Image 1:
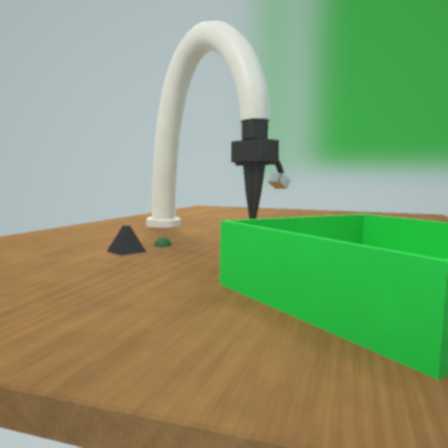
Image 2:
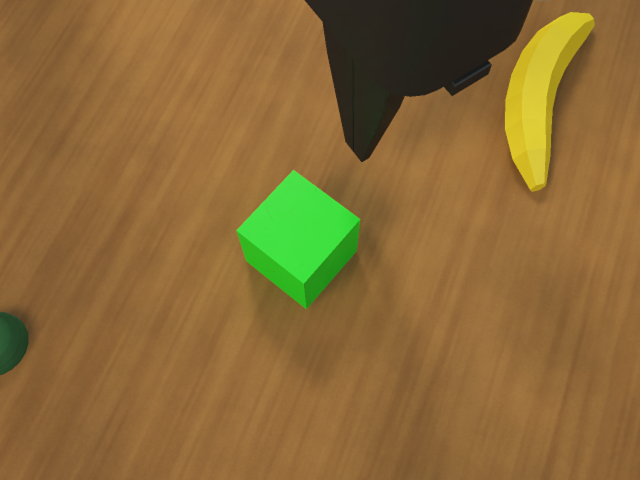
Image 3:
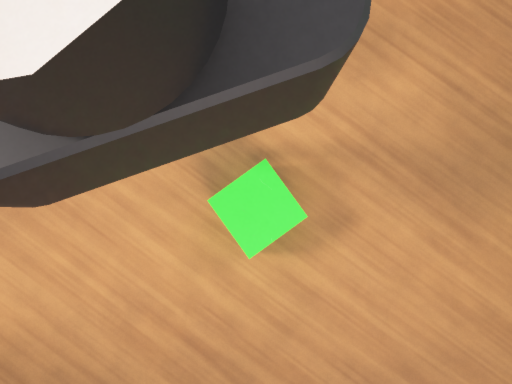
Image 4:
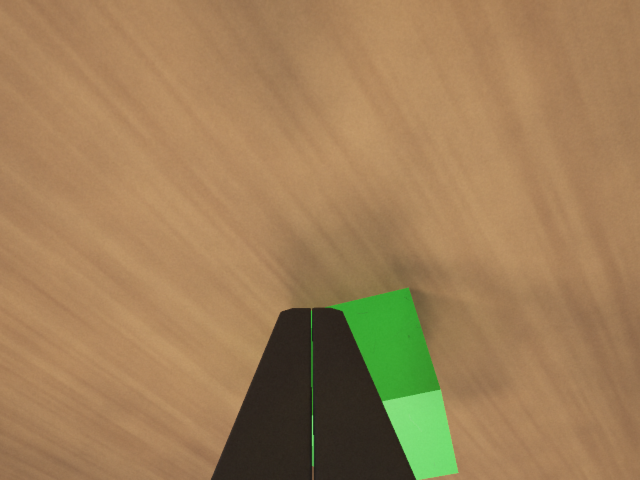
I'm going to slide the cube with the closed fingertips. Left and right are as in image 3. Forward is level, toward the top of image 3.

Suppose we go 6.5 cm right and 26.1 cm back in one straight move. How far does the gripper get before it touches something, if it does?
About 2.8 cm
